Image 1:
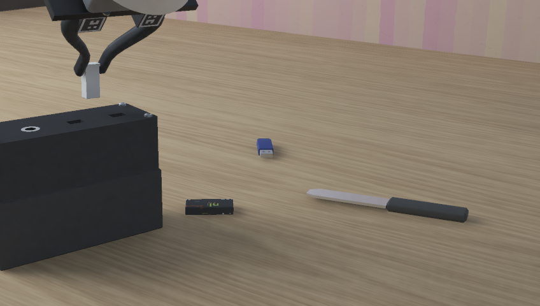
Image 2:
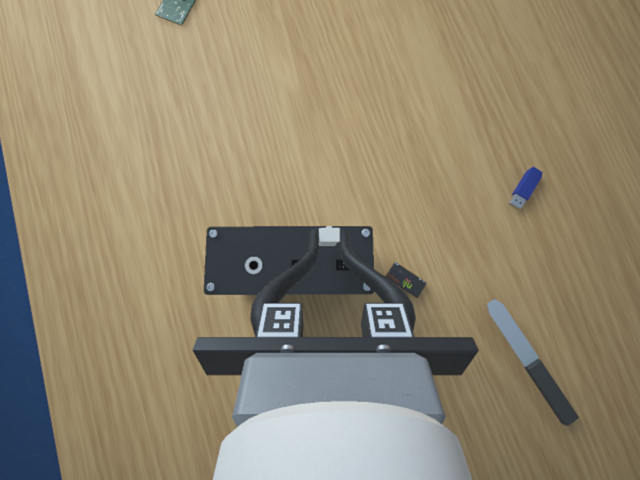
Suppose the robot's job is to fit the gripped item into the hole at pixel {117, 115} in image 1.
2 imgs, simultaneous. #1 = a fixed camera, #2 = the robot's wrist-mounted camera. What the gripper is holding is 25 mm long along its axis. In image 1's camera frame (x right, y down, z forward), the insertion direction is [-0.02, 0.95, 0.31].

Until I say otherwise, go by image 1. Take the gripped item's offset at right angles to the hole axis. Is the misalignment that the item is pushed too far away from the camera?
Yes
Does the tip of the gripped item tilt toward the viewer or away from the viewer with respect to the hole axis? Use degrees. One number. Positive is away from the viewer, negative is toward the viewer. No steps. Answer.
-2
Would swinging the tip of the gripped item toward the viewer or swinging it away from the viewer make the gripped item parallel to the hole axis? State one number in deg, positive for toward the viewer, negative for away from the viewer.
-2
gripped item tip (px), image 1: (91, 97)
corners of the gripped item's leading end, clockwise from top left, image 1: (81, 97), (95, 95), (100, 97), (86, 99)
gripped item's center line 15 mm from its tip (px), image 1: (90, 76)
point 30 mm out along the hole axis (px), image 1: (115, 73)
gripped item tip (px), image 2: (326, 240)
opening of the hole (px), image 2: (343, 264)
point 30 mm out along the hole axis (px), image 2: (347, 263)
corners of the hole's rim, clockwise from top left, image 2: (335, 259), (351, 259), (351, 270), (336, 270)
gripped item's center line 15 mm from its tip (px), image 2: (328, 237)
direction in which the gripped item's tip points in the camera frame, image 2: [-0.03, 0.15, 0.99]
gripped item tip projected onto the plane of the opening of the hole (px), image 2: (326, 242)
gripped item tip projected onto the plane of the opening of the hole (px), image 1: (91, 112)
